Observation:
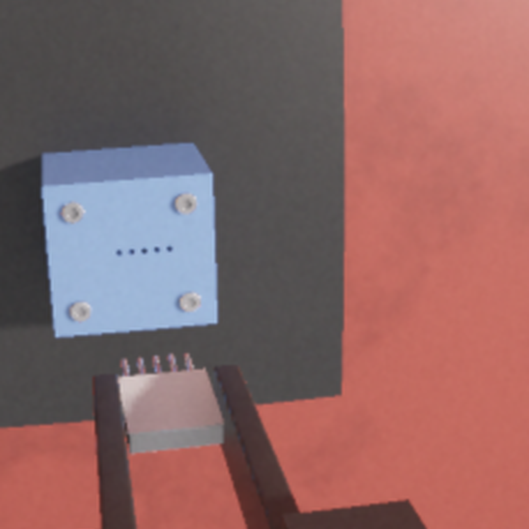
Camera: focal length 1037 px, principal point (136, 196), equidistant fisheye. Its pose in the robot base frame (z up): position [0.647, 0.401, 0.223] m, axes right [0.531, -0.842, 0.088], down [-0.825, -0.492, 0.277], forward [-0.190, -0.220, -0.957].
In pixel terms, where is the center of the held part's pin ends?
(155, 358)

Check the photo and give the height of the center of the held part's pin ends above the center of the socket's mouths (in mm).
42.6

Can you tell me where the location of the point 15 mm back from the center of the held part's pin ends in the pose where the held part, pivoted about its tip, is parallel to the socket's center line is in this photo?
(165, 401)

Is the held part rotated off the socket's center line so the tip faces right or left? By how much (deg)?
1° left

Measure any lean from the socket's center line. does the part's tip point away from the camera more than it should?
no

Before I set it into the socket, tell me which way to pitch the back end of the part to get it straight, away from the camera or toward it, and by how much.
Toward the camera by 5°

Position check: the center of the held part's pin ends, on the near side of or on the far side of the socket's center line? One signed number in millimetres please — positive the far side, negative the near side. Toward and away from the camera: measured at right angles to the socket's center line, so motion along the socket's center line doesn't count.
+2.9

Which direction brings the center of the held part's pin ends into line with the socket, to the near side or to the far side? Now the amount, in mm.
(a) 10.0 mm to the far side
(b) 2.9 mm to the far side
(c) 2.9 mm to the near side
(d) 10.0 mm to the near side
c

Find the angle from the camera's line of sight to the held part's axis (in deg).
31

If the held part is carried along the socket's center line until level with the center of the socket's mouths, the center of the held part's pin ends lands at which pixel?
(132, 268)

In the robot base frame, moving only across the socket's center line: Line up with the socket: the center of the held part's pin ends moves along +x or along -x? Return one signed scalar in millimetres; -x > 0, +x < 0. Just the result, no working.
-4.2

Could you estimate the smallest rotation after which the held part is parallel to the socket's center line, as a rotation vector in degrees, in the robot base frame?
[-4, 3, 0]

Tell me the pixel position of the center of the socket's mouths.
(144, 251)

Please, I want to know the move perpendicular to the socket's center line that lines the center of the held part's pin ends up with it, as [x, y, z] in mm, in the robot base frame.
[4.2, 0.0, 0.0]

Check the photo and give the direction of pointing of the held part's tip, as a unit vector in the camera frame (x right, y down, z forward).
[-0.12, -0.36, 0.93]

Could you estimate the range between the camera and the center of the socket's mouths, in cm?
20.6 cm

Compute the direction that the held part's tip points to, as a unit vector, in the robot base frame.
[0.05, 0.07, -1.00]

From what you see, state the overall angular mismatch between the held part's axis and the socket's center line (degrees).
5
